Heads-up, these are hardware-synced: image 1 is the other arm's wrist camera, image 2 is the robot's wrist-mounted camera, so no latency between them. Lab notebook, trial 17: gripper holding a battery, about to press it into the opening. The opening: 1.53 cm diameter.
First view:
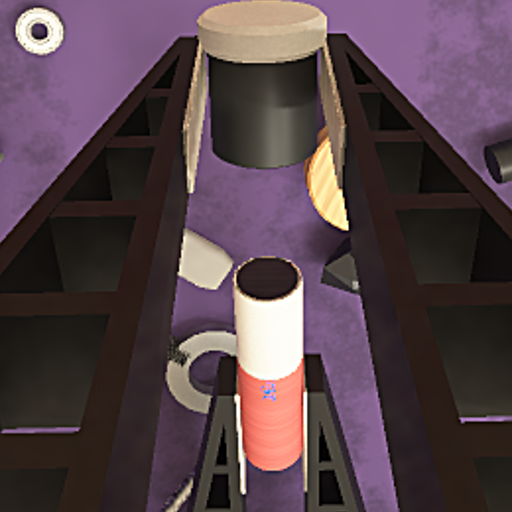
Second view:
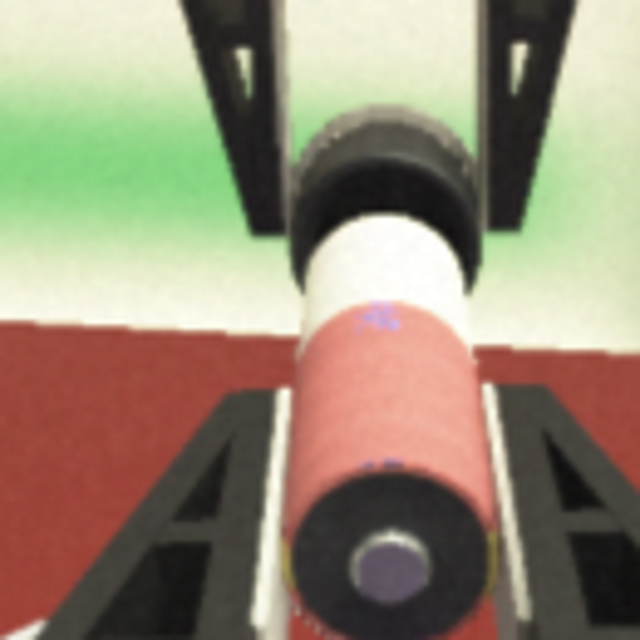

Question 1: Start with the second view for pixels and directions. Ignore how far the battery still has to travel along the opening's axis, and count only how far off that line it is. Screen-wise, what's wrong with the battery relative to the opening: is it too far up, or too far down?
It's too far up on the screen.

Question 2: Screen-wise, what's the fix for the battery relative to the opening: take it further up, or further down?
Take it further down on the screen.

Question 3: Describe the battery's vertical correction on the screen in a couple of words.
Move it down

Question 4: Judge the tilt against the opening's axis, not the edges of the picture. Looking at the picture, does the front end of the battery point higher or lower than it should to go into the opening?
higher

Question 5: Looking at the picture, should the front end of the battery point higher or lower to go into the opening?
lower

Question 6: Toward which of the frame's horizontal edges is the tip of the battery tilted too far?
Toward the top edge
